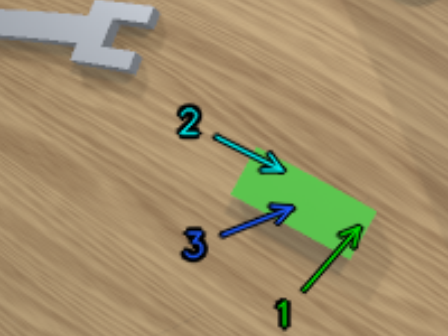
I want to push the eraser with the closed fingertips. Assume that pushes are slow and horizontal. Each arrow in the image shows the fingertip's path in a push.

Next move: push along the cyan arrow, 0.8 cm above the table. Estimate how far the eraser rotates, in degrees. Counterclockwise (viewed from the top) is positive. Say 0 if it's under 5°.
-15
